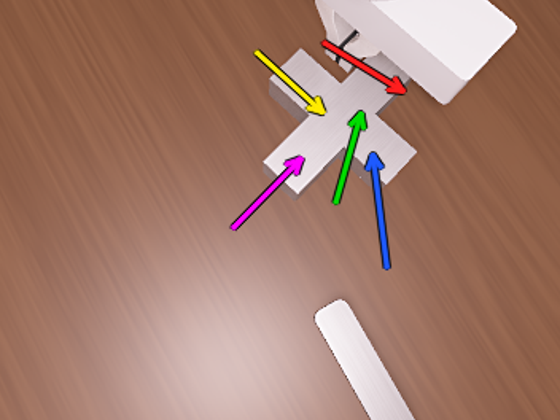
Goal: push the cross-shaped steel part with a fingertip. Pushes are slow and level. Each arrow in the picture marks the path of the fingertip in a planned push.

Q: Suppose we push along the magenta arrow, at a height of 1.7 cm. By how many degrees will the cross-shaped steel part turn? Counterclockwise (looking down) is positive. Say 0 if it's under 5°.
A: 0
